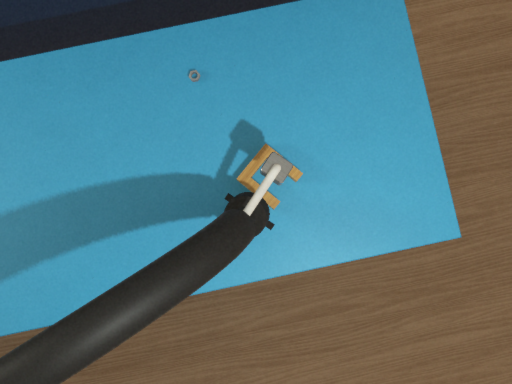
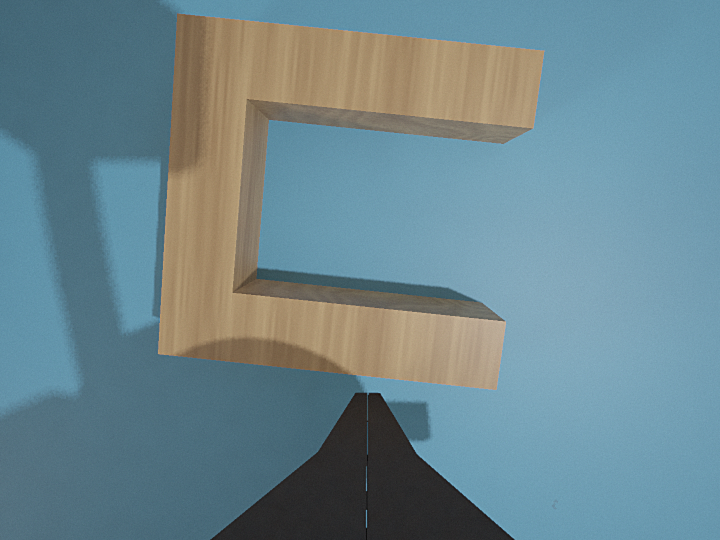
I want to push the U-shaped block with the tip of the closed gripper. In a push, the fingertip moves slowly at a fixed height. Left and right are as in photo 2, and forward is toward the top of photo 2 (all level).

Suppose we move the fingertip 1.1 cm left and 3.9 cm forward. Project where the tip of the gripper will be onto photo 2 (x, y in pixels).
(328, 271)

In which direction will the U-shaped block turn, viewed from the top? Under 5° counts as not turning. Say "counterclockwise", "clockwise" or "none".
none

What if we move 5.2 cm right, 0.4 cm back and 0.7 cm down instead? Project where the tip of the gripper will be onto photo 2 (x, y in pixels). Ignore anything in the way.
(542, 415)
